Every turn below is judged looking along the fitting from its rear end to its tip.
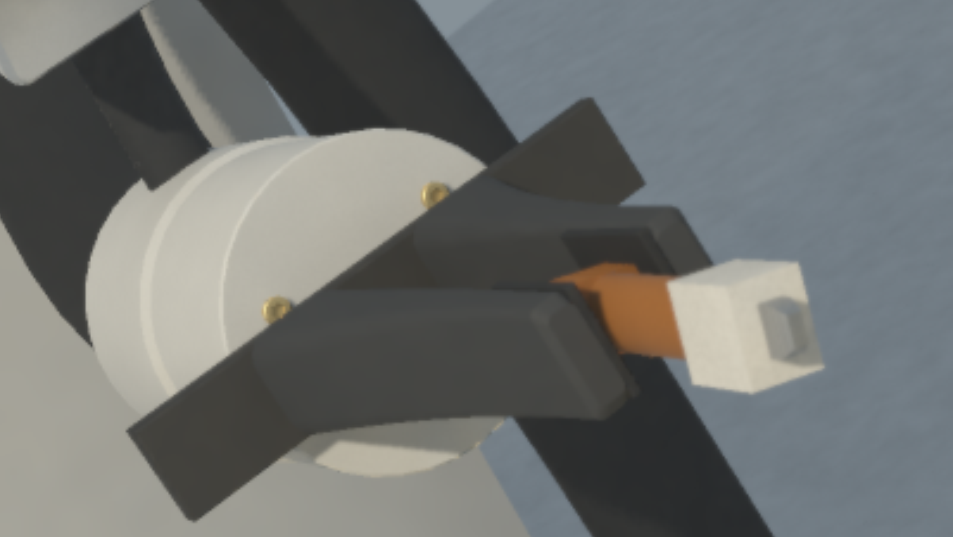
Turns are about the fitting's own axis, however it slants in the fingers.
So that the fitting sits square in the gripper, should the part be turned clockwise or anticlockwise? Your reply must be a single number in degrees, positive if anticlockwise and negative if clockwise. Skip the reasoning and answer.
-18.2
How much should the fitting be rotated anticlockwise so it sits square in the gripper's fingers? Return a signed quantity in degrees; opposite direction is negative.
-18.2
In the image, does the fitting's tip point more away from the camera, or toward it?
Toward
